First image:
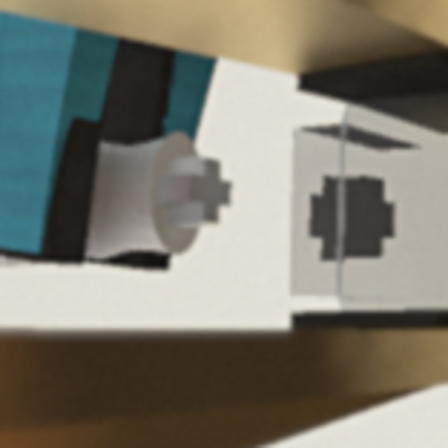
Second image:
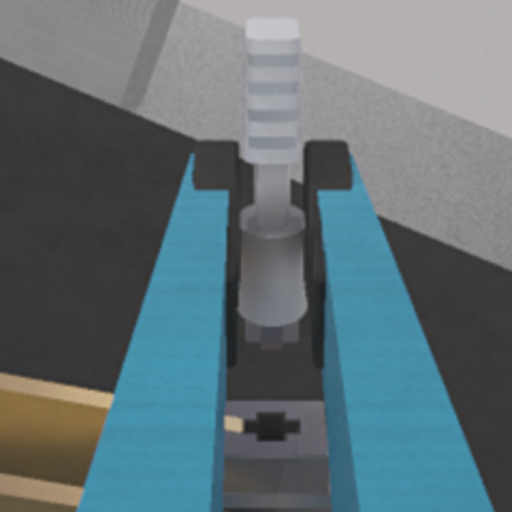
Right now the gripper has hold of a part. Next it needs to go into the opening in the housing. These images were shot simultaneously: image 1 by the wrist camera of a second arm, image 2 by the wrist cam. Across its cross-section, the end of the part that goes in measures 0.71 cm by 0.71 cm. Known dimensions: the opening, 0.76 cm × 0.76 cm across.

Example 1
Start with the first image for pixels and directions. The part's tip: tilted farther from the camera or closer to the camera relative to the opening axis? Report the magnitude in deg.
0°
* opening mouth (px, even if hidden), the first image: [333, 219]
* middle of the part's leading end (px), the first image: [212, 190]
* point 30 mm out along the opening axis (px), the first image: [115, 232]
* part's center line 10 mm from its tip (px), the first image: [144, 196]
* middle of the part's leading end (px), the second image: [271, 337]
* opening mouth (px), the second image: [271, 426]
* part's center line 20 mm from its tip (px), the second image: [272, 198]
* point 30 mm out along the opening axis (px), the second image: [272, 228]
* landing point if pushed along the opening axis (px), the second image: [271, 440]
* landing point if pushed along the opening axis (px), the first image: [334, 181]
